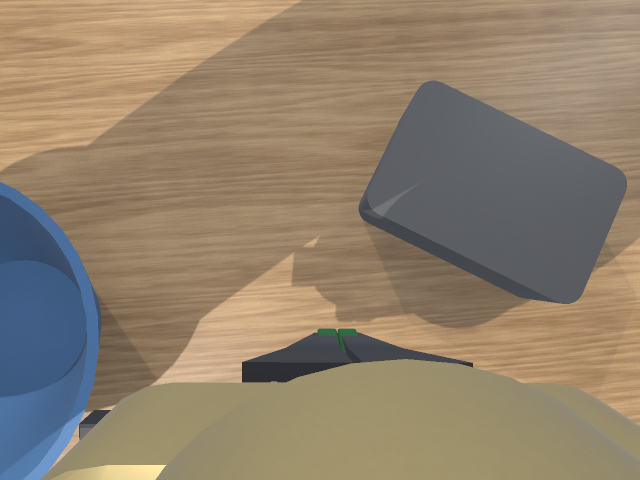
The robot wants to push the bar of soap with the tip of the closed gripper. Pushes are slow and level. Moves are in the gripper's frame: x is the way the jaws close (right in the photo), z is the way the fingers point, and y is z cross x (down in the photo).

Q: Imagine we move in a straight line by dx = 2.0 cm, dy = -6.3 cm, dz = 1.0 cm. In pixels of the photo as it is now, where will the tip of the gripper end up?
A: (387, 175)

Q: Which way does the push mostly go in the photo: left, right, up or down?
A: up

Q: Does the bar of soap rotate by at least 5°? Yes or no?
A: Yes

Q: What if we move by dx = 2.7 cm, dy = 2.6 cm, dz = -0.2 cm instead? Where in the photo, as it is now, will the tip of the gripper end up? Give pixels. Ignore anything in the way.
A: (405, 409)

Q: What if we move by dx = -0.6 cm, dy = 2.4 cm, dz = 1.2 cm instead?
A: (319, 386)

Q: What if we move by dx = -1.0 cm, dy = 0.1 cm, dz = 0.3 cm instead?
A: (310, 340)
